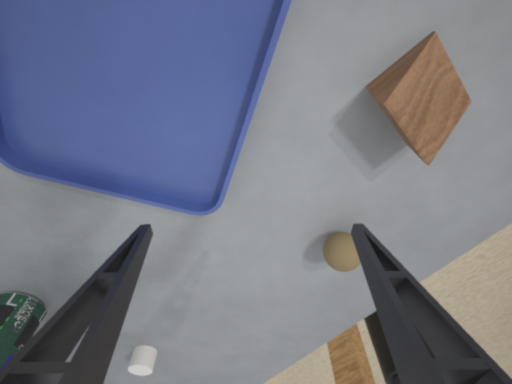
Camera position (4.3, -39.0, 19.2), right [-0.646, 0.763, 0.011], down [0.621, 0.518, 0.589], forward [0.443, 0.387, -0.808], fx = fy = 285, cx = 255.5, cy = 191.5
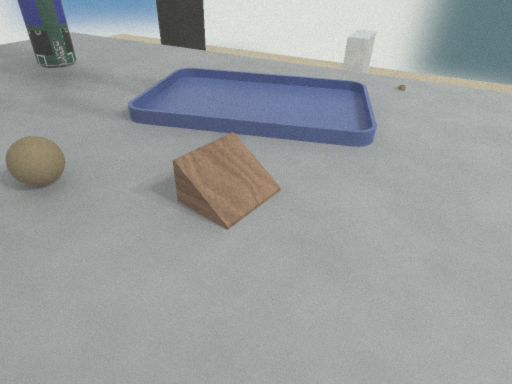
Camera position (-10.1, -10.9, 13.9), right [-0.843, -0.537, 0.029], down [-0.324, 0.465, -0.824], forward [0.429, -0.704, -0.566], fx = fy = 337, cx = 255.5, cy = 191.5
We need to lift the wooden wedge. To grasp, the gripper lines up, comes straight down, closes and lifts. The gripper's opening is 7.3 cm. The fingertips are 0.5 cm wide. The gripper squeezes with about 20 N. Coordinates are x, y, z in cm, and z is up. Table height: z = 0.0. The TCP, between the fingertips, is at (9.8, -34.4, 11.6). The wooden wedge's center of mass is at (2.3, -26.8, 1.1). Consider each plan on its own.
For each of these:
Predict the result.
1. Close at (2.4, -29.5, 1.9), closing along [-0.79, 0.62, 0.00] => It slips out of the fingers as they lift.
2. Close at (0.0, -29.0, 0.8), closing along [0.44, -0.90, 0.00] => It slips out of the fingers as they lift.
